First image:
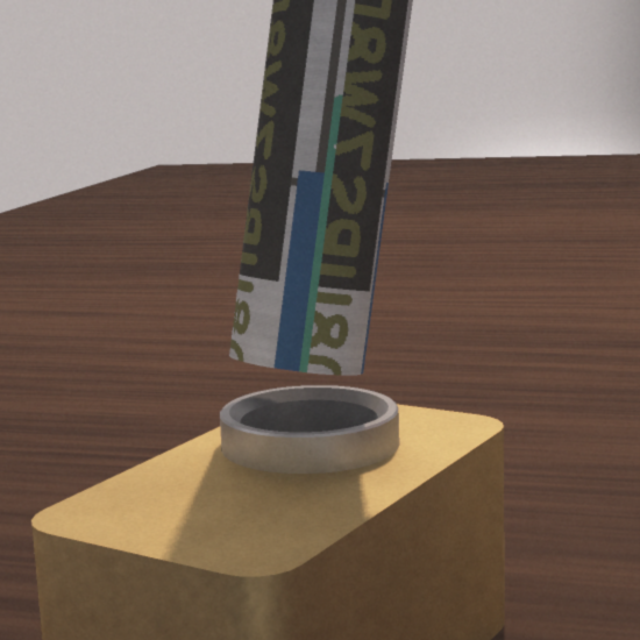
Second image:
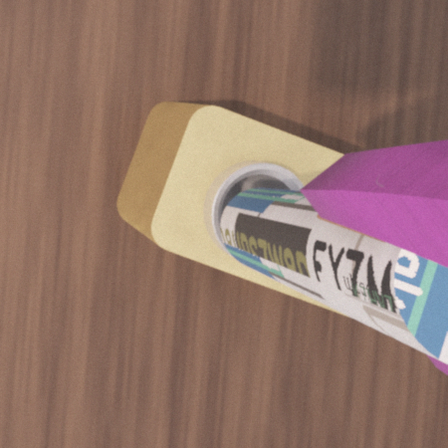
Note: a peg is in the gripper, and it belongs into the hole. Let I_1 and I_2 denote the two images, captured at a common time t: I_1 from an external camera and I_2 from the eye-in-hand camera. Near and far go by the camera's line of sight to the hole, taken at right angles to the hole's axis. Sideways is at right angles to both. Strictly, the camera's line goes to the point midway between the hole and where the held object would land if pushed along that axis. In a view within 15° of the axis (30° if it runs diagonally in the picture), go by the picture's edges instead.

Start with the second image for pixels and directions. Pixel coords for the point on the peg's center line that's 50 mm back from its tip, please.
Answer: (330, 247)
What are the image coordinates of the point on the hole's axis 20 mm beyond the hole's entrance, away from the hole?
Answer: (296, 228)
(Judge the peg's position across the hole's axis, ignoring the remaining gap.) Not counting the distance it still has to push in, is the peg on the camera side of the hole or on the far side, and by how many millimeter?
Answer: On the camera side, 2.4 mm.
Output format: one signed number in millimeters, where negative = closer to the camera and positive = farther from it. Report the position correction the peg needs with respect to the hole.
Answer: 2.4
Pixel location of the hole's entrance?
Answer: (262, 214)
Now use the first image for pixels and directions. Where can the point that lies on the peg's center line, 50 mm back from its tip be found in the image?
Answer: (330, 99)
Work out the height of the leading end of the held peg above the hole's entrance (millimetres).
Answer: 7.7 mm
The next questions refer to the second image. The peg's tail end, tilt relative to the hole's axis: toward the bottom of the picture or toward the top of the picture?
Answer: up
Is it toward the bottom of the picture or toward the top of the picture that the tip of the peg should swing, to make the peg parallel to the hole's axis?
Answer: up
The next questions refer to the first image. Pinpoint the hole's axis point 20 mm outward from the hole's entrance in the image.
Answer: (304, 304)
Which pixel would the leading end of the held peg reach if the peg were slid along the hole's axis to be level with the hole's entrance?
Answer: (297, 402)
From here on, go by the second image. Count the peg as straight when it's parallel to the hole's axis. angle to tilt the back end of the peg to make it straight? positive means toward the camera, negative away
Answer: -12°
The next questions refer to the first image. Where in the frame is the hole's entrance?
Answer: (308, 408)
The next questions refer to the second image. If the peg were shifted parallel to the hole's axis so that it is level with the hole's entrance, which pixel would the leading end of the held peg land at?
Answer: (251, 223)
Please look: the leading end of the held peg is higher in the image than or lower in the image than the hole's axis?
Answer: lower
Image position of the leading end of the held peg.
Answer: (262, 228)
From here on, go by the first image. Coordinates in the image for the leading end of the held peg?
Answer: (296, 363)
